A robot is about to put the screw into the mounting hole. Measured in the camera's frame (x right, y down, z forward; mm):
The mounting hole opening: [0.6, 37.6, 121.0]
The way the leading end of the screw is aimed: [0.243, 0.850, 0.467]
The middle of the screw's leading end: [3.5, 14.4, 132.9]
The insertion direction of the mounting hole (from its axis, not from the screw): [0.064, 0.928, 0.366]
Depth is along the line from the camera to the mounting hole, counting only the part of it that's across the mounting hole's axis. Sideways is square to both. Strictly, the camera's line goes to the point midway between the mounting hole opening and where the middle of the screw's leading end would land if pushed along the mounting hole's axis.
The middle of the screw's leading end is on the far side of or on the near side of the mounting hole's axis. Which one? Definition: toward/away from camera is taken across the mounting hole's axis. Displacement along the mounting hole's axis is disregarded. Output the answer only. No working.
far side
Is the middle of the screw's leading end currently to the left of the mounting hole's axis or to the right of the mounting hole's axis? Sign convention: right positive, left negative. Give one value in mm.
4.5
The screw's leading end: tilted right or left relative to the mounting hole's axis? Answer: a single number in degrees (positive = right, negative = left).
11
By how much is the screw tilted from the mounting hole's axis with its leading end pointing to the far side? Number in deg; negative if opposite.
7
